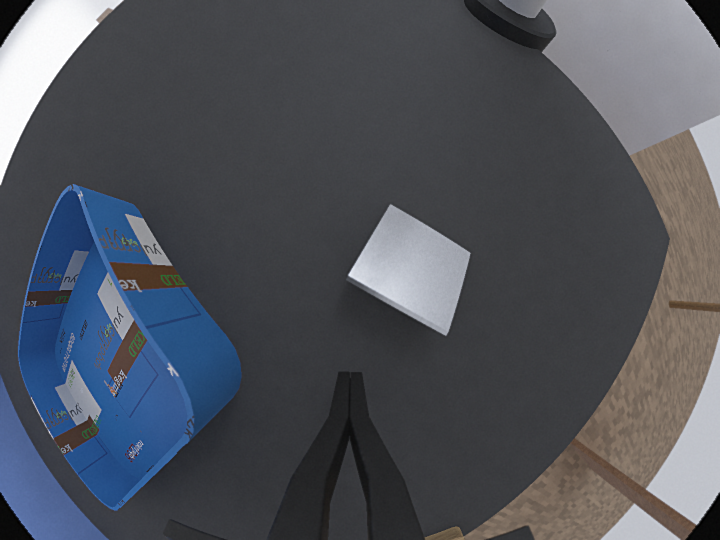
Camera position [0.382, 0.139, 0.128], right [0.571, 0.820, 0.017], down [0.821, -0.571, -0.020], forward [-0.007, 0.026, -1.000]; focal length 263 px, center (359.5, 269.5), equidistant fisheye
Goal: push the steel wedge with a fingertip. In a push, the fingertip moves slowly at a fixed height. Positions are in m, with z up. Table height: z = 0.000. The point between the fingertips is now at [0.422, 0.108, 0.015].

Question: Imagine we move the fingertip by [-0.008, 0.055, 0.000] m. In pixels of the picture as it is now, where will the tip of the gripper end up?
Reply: [440, 301]

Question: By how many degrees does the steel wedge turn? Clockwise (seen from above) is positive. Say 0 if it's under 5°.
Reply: -33

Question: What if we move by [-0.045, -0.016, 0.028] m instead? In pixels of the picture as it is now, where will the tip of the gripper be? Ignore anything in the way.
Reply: [238, 339]
